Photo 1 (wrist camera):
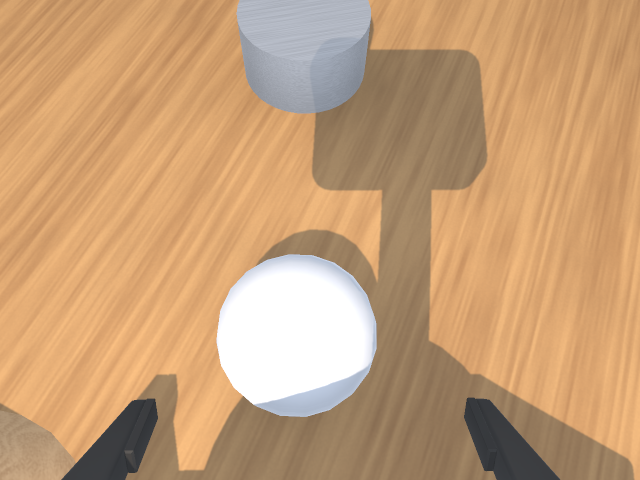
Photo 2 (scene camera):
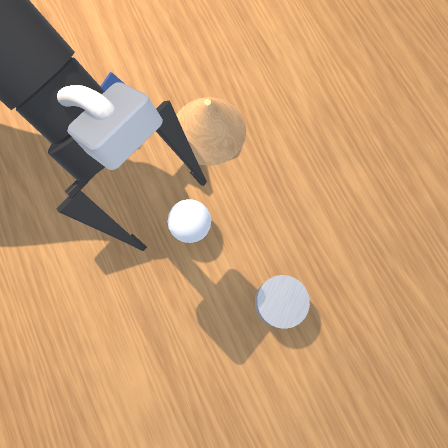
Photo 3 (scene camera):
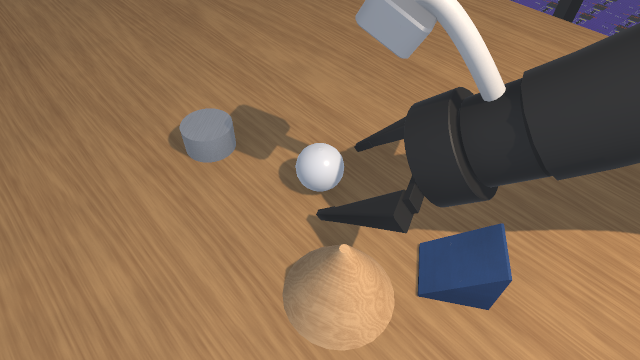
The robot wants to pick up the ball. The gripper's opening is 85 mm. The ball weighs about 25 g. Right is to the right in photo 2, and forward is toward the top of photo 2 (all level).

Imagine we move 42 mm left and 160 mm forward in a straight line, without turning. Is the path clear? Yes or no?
No
